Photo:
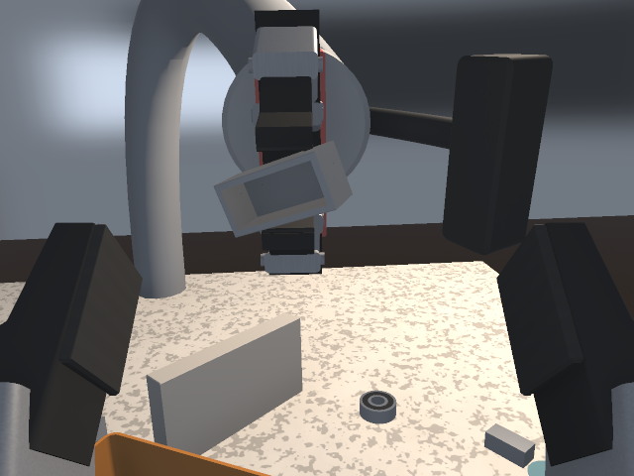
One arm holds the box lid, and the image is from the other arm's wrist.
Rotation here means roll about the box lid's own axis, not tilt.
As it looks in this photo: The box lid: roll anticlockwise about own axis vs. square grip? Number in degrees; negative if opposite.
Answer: 21
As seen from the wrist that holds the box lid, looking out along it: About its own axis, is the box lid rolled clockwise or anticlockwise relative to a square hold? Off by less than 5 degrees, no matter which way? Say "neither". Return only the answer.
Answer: clockwise
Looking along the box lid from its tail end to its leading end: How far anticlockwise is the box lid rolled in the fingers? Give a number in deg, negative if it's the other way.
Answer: -21
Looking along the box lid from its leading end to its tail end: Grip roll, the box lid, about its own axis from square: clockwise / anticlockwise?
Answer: anticlockwise
